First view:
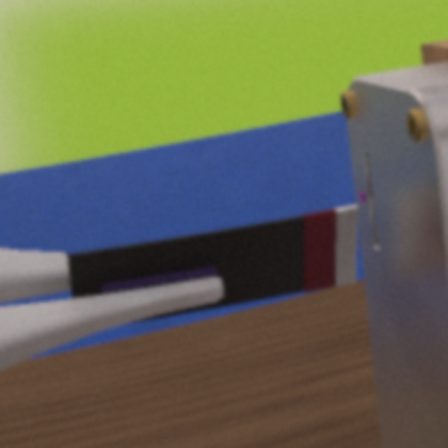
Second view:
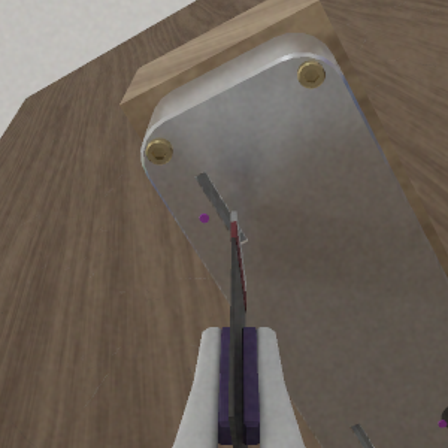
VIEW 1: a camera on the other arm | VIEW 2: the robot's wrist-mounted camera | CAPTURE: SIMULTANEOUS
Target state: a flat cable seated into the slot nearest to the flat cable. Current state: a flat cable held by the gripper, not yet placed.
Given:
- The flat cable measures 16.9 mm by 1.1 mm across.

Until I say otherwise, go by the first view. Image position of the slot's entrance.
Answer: (371, 200)

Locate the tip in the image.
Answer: (356, 244)

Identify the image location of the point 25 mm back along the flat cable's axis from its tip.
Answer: (222, 269)

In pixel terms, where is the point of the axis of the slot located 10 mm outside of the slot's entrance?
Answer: (319, 210)

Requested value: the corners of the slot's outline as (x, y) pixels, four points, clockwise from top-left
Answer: (364, 152), (368, 154), (378, 248), (374, 246)

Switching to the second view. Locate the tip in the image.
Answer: (238, 247)

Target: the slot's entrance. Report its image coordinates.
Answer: (221, 209)

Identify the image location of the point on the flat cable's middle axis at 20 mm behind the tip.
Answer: (238, 309)

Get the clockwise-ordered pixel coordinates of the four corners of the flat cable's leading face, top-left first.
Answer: (231, 211), (236, 211), (246, 282), (240, 282)

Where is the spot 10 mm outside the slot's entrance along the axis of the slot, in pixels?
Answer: (220, 234)

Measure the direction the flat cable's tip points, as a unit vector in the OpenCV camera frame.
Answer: [0.00, -0.31, 0.95]

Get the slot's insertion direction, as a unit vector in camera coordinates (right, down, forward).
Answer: [0.00, -0.31, 0.95]

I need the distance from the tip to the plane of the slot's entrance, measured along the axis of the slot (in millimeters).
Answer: 3.8 mm

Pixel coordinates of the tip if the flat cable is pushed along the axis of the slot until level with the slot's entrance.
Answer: (238, 237)

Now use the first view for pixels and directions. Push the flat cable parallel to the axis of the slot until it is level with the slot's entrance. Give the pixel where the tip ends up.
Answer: (375, 240)

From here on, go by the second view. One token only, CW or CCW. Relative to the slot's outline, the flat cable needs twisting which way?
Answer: CCW

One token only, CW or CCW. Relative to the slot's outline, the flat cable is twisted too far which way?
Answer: CW

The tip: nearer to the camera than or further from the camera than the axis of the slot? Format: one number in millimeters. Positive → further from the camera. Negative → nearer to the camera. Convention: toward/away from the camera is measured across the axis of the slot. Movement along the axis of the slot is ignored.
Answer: 6.7

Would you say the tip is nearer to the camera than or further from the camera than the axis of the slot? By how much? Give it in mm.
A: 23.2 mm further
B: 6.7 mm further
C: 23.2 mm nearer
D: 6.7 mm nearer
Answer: B

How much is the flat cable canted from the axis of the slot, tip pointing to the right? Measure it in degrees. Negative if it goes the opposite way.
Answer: 0

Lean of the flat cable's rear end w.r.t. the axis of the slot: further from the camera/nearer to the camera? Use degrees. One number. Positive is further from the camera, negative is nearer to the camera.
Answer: 0

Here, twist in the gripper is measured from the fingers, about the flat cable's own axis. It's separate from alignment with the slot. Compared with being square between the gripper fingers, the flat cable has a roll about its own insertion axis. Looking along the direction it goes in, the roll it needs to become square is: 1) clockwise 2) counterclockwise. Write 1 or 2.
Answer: 1

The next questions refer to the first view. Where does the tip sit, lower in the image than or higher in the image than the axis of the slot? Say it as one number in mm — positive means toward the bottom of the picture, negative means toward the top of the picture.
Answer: 7.4

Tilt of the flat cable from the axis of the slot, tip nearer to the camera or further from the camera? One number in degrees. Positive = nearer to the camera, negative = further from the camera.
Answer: 0
